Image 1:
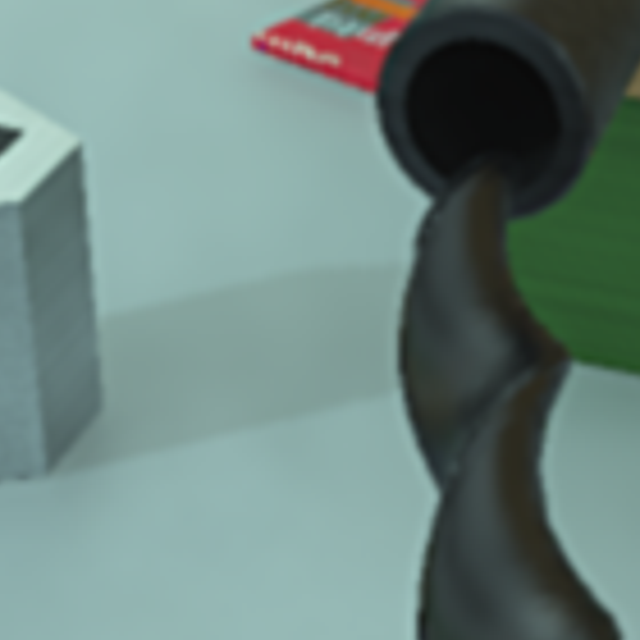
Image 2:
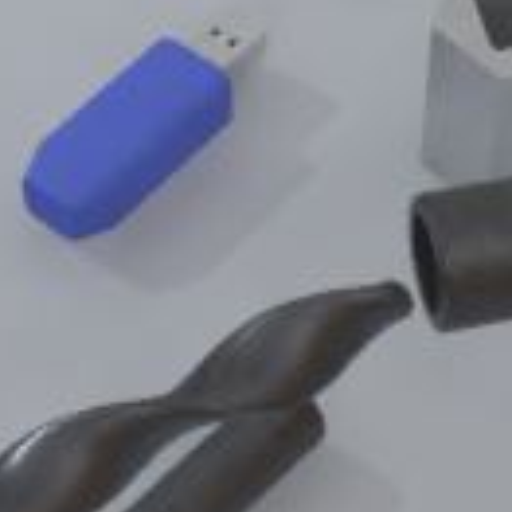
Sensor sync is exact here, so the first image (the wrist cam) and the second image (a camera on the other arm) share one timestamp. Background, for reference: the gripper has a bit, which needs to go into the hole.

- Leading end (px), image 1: (467, 211)
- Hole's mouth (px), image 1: (482, 118)
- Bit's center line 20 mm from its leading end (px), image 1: (486, 363)
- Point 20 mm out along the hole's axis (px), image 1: (397, 247)
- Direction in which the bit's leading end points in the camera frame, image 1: [-0.12, -0.68, 0.73]
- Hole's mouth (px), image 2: (426, 264)
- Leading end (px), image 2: (394, 300)
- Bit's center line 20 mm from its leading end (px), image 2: (242, 379)
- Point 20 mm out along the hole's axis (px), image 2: (249, 297)
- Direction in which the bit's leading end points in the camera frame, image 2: [0.84, -0.44, 0.32]
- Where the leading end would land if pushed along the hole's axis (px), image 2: (423, 294)
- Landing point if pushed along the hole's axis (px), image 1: (480, 190)
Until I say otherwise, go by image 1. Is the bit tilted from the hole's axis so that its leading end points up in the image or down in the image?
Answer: Up
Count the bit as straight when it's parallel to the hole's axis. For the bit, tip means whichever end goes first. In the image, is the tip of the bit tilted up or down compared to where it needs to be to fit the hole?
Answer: up
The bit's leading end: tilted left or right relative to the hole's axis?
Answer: Left
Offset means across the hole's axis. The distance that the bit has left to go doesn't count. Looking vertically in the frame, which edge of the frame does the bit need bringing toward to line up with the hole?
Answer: The top edge
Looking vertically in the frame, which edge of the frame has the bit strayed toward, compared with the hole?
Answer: The bottom edge
